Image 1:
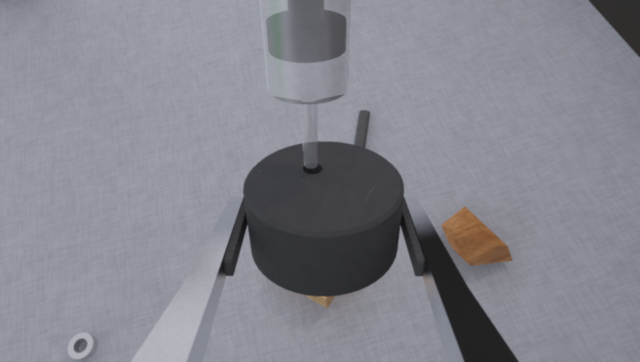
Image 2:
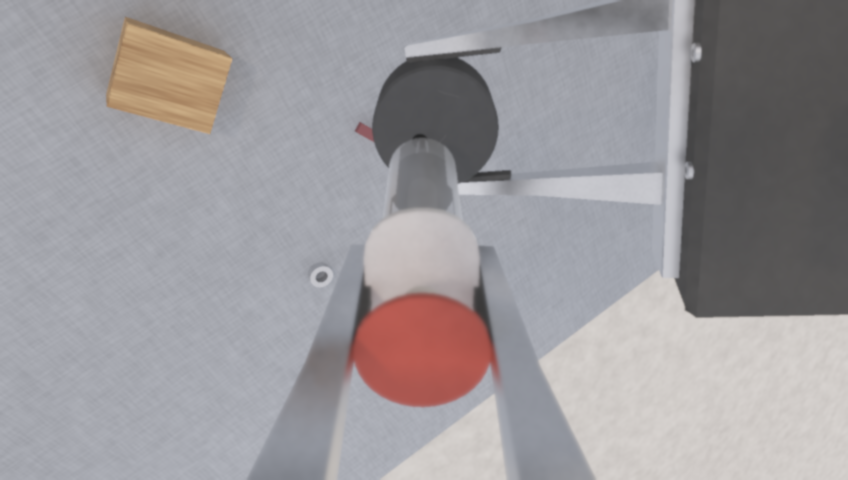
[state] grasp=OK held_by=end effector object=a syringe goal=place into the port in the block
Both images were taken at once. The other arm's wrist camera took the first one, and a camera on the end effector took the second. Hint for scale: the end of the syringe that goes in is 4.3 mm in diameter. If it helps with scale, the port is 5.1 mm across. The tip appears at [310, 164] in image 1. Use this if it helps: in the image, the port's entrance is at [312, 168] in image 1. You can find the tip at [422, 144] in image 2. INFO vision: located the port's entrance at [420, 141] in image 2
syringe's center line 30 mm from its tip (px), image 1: [307, 49]
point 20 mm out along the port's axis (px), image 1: [310, 96]
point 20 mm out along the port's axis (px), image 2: [418, 164]
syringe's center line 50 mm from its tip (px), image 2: [422, 213]
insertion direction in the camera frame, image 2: [0.00, -0.46, 0.89]
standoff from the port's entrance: 2 mm
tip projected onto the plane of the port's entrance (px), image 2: [422, 142]
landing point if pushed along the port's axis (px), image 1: [311, 170]

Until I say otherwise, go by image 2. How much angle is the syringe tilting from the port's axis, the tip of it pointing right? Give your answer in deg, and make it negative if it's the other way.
-1
